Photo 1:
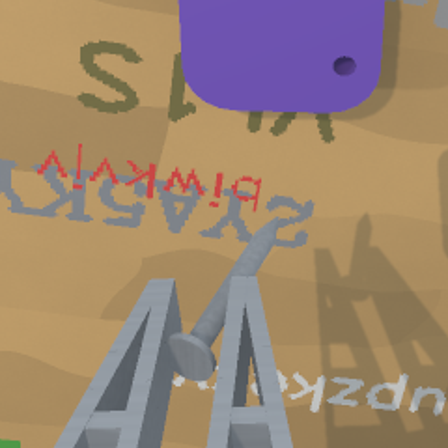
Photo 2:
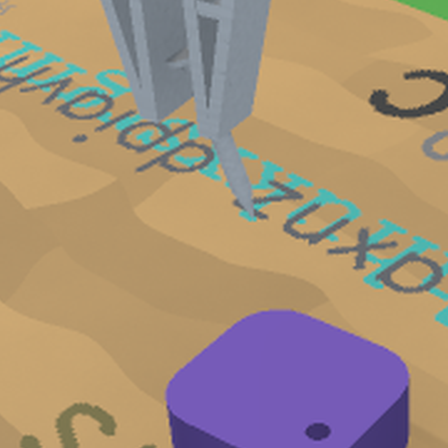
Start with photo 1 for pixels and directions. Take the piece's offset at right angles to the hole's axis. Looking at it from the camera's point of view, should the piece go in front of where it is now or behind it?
front
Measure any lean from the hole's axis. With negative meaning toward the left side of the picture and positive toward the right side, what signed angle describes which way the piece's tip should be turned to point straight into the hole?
-21°
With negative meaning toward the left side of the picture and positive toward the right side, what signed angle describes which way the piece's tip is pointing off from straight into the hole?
+21°
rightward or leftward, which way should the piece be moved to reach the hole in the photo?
rightward
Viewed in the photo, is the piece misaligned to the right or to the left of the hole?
Left
